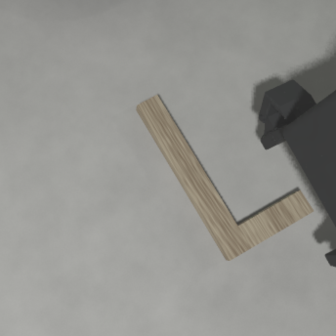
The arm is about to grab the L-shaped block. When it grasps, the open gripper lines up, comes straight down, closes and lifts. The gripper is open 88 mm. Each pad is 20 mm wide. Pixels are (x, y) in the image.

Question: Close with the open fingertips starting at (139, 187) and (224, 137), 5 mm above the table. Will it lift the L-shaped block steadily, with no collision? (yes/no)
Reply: yes
